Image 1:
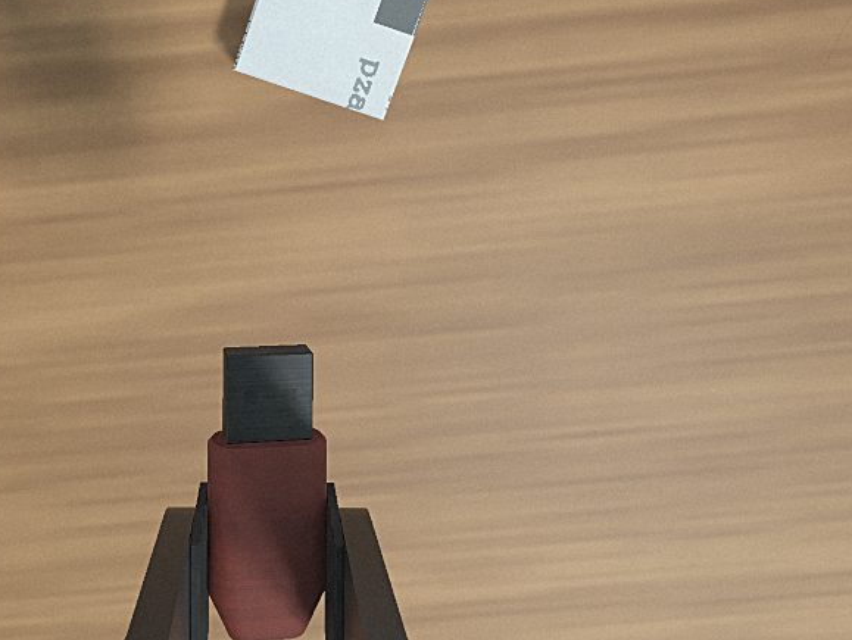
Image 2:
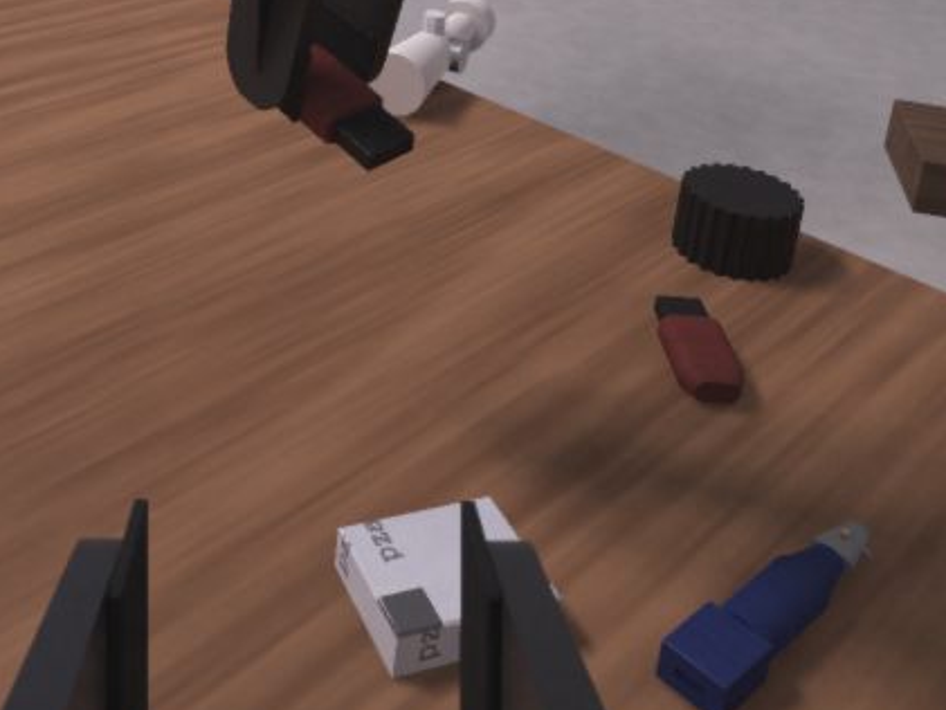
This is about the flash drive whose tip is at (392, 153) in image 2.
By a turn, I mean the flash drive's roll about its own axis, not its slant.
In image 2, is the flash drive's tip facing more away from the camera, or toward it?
Toward

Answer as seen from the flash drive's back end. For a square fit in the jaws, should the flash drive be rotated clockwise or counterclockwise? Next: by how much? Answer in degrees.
9.4 deg counterclockwise
